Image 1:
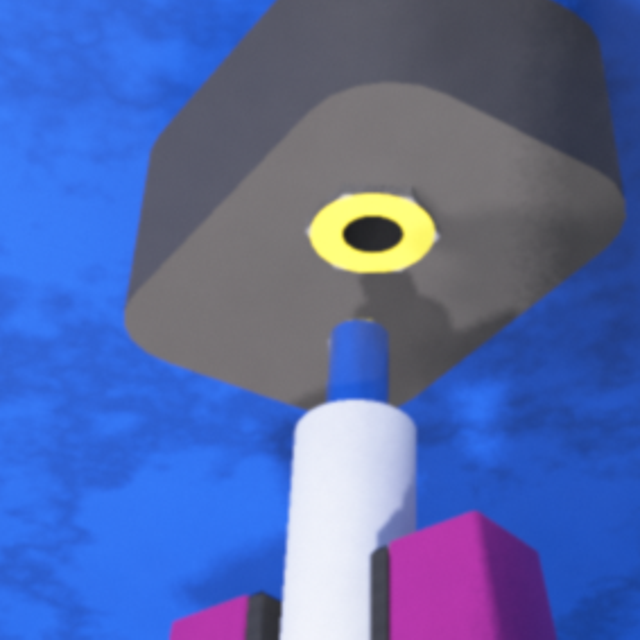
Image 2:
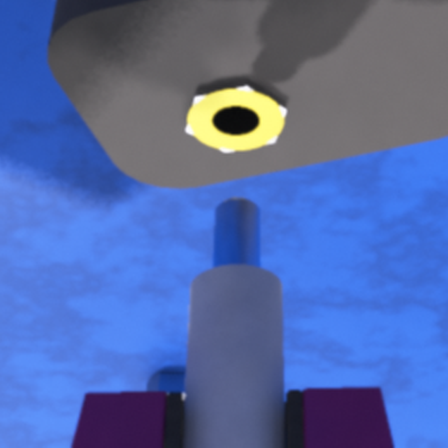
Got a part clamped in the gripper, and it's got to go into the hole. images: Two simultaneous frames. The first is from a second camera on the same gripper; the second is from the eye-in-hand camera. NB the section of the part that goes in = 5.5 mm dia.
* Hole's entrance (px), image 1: [372, 234]
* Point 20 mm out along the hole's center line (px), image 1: [371, 409]
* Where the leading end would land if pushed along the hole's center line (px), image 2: [238, 127]
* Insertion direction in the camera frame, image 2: [-0.06, -0.72, 0.69]
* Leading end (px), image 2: [237, 205]
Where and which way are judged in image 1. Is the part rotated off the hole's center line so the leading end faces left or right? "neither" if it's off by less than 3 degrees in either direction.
neither
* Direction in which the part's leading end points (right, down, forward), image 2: [-0.06, -0.74, 0.67]
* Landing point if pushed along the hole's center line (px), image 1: [361, 228]
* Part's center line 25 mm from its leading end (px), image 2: [234, 408]
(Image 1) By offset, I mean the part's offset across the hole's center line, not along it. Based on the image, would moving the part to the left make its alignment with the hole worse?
Yes
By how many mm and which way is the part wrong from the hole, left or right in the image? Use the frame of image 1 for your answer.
1.1 mm left
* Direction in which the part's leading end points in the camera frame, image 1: [-0.04, -0.70, 0.71]
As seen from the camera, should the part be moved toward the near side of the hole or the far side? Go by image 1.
far
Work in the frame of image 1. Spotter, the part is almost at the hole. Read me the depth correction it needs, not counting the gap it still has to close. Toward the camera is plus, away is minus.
-0.9 mm
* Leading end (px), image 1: [359, 330]
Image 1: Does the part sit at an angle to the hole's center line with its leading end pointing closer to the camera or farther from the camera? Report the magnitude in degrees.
Farther, 1 degree
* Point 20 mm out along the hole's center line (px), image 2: [233, 256]
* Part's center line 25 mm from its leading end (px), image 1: [350, 587]
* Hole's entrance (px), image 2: [236, 120]
